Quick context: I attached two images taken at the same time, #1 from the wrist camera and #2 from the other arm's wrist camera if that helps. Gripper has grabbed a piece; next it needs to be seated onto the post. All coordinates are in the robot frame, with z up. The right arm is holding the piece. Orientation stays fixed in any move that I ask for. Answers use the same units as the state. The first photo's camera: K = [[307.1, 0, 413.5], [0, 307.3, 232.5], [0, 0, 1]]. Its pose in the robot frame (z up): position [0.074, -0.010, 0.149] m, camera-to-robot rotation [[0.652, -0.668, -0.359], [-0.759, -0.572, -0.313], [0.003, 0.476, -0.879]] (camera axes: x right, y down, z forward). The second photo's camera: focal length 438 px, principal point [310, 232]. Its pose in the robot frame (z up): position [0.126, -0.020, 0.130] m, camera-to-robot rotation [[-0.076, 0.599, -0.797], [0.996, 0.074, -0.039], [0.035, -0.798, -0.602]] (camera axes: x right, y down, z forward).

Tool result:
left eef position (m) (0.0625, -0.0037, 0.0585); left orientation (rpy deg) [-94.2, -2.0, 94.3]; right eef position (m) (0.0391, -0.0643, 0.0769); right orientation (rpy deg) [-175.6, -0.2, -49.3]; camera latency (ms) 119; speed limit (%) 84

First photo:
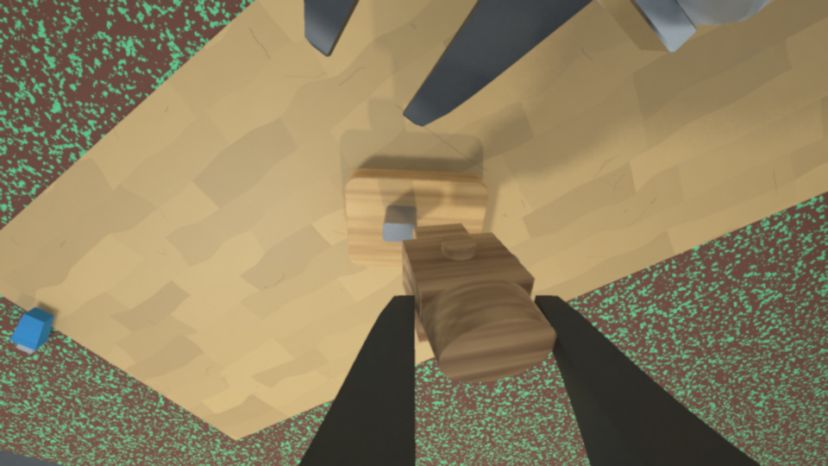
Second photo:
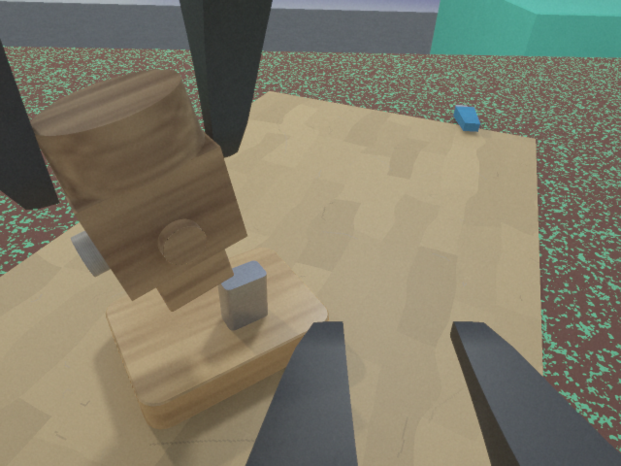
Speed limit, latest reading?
84%
